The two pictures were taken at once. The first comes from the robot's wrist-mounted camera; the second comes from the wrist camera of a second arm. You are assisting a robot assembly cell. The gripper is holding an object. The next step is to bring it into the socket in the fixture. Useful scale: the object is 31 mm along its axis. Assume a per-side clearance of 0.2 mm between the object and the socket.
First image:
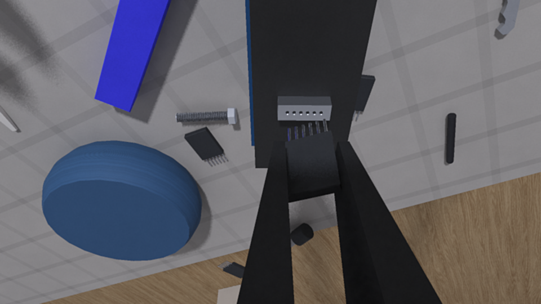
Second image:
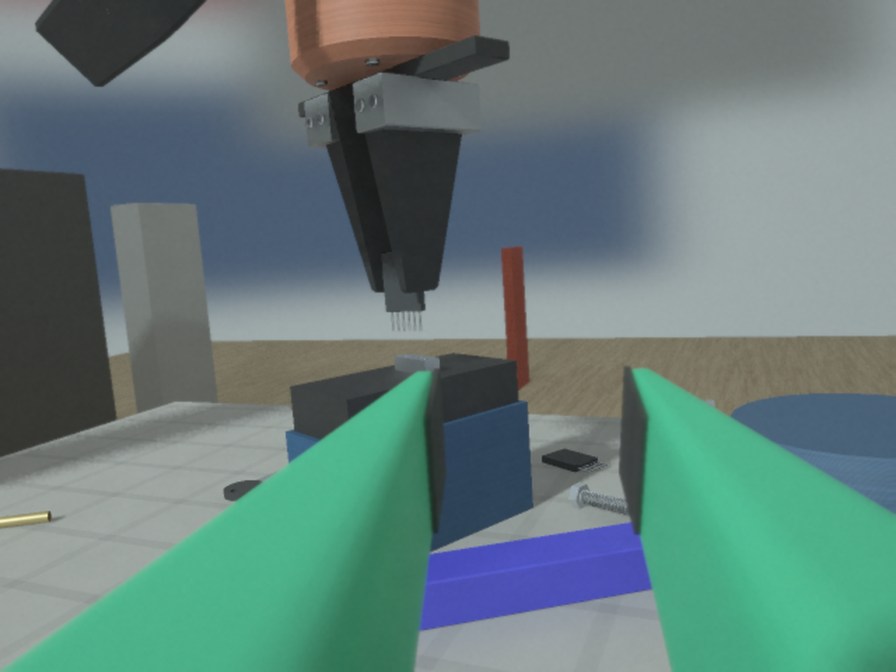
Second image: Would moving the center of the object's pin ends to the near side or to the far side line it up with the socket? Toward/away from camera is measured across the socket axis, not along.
Far side
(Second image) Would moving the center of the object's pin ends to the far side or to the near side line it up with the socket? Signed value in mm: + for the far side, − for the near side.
2
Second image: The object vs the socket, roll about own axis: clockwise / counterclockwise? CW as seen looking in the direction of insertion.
Counterclockwise
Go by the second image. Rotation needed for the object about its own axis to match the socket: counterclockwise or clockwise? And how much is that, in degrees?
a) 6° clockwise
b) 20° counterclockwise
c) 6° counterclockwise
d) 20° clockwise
d
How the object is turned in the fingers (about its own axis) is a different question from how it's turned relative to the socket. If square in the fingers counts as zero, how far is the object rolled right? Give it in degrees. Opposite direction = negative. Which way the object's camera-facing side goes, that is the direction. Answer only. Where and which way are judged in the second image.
20
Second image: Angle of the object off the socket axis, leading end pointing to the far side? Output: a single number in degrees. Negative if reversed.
0
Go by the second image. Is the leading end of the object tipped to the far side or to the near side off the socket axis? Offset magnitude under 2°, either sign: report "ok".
ok
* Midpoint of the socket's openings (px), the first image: (304, 113)
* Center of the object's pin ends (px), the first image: (306, 124)
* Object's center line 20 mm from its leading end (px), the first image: (310, 166)
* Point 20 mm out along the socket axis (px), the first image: (308, 150)
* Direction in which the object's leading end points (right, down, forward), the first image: [0.00, -0.70, 0.71]
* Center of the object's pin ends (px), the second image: (407, 330)
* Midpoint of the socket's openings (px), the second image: (416, 357)
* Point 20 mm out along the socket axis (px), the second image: (412, 307)
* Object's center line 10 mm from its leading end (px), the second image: (405, 305)
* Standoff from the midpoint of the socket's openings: 11 mm
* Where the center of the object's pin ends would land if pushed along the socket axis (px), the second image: (409, 358)
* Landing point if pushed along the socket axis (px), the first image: (304, 105)
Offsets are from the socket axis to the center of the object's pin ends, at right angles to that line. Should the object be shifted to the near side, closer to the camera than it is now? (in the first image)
No
